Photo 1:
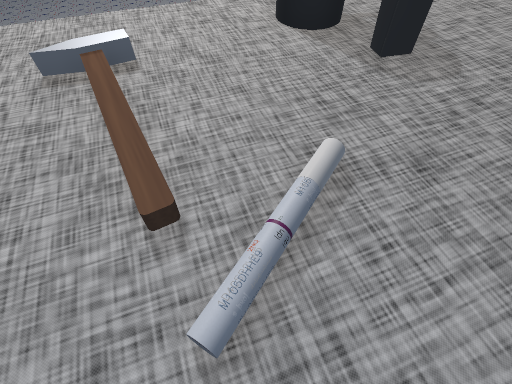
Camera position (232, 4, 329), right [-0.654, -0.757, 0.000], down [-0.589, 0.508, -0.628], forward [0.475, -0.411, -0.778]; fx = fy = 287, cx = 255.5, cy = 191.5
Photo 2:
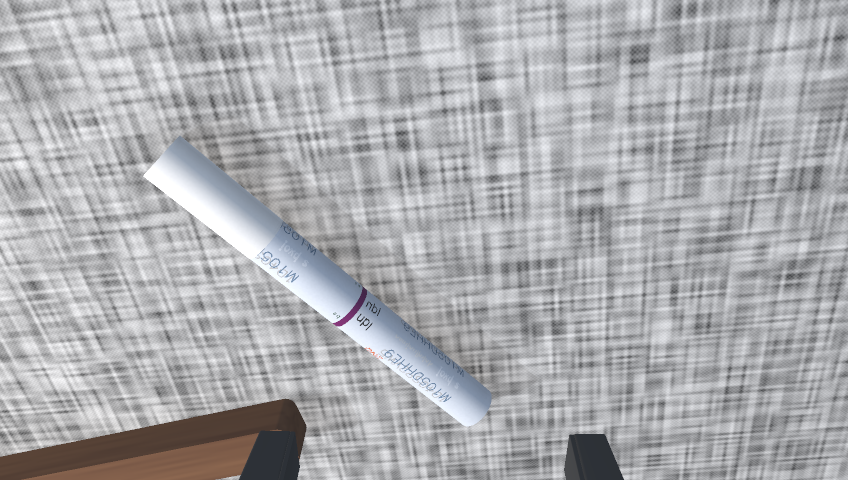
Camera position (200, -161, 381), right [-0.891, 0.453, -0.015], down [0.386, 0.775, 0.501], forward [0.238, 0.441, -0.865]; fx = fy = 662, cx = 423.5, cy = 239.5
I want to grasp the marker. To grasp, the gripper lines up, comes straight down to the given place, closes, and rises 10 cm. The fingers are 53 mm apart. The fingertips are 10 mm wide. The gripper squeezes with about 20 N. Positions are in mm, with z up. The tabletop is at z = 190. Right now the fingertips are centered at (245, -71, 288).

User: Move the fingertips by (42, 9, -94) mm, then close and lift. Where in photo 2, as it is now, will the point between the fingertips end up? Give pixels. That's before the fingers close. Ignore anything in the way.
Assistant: (334, 291)

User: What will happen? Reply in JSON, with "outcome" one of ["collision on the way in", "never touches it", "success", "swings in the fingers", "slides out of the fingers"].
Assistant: {"outcome": "success"}
